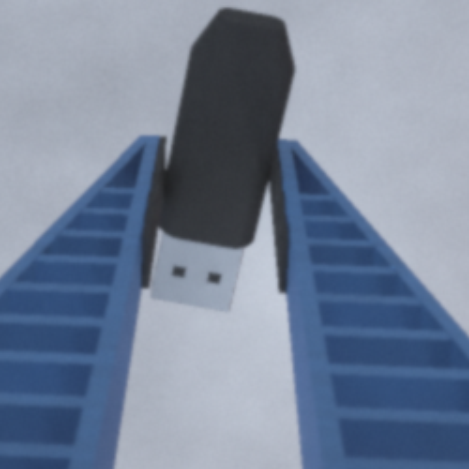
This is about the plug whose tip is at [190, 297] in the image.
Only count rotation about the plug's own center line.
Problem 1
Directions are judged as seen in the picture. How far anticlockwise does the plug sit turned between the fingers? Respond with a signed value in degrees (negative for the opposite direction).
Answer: -1

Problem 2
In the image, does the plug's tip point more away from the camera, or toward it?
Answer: away
